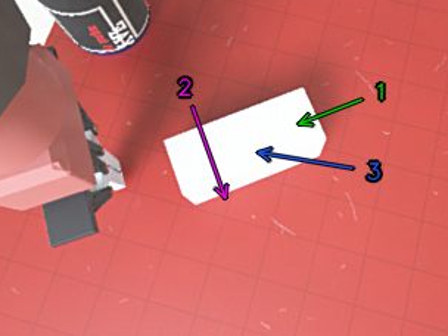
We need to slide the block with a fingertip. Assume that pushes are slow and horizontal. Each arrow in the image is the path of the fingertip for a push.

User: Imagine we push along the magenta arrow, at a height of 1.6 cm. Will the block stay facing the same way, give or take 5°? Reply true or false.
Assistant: false
